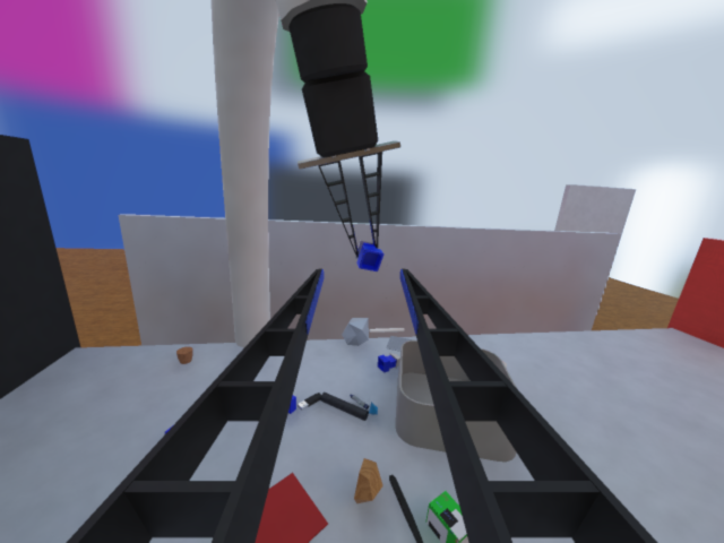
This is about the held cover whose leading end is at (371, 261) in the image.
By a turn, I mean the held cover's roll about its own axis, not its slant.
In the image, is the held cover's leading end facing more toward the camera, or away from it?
Toward

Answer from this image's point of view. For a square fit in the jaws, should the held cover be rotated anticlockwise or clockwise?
Anticlockwise

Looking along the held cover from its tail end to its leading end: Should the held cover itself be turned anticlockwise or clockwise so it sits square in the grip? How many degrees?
Clockwise, 28 deg
